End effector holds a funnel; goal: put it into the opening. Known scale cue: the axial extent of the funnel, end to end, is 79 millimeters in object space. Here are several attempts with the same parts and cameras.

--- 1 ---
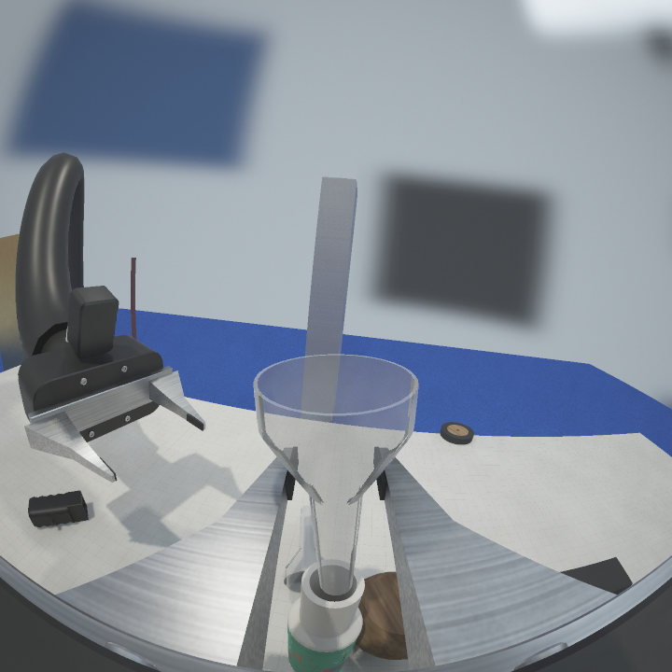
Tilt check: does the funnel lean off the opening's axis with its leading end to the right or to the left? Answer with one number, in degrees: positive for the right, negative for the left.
6

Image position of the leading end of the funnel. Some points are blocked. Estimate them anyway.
[335, 582]

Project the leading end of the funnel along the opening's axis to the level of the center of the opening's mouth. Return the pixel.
[332, 596]

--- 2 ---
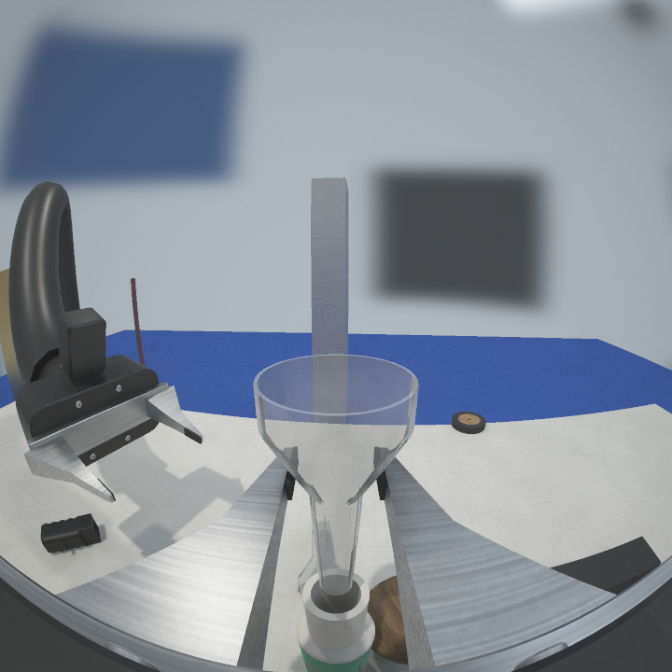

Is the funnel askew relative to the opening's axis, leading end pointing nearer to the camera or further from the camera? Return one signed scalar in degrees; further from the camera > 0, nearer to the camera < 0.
0

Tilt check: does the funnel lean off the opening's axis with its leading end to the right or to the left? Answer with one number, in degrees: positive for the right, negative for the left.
0

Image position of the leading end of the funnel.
[335, 582]

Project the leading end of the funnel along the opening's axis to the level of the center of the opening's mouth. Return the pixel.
[335, 593]

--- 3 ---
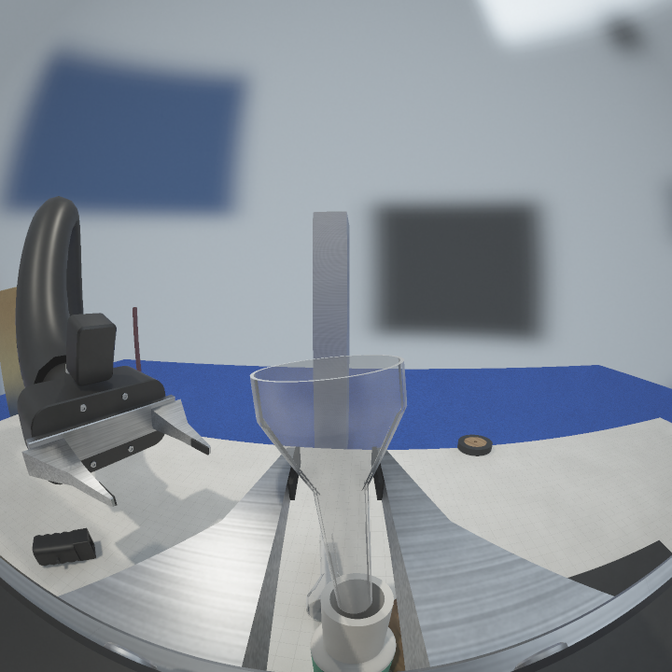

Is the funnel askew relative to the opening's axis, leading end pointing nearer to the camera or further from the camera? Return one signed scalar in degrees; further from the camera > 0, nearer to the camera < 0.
-3

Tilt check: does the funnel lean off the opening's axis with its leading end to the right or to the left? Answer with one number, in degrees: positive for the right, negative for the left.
6

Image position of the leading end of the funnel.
[354, 601]

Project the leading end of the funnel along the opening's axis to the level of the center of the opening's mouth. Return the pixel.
[354, 605]

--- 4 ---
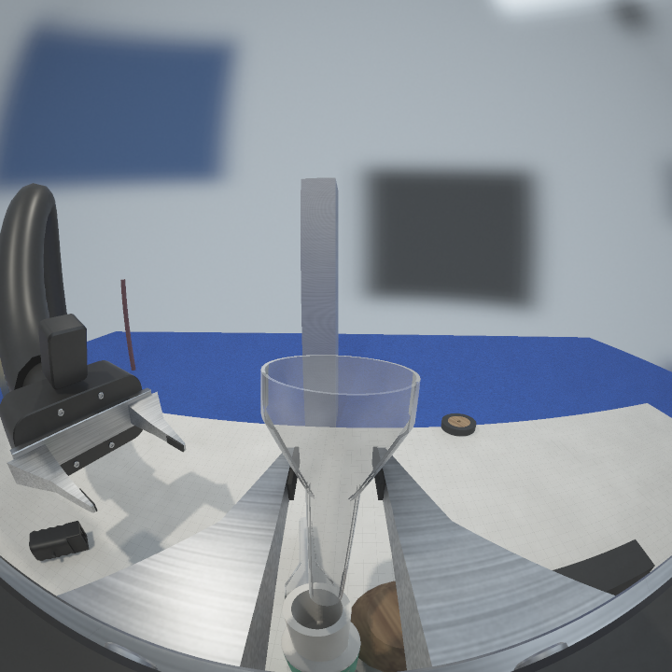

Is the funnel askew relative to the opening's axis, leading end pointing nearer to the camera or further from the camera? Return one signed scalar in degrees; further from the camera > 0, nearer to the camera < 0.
-6

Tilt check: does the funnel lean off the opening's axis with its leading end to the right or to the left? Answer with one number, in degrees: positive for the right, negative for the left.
-4

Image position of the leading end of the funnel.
[326, 593]

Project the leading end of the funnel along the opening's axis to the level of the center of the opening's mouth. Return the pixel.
[326, 607]

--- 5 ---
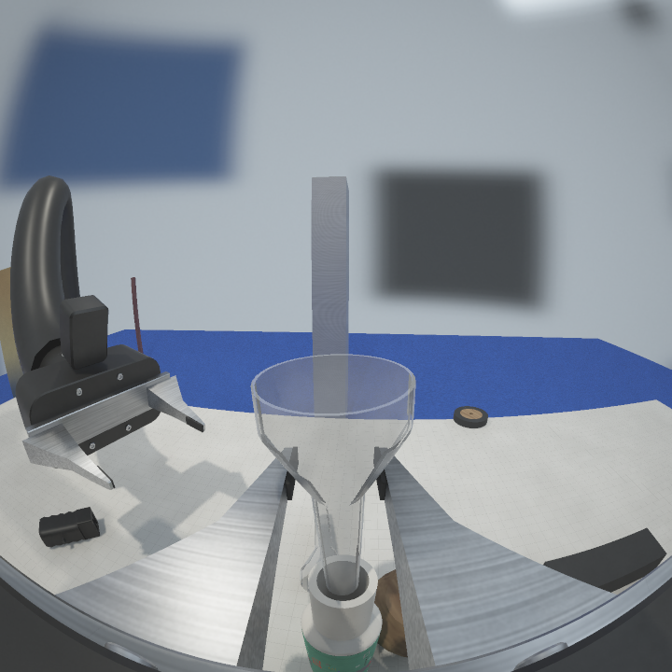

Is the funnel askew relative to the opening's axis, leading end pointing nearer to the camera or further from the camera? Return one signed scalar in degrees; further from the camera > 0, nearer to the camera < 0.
0

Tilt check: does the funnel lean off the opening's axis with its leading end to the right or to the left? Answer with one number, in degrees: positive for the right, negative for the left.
2

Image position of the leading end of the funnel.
[342, 582]

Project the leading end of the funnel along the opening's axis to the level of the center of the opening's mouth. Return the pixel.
[342, 583]
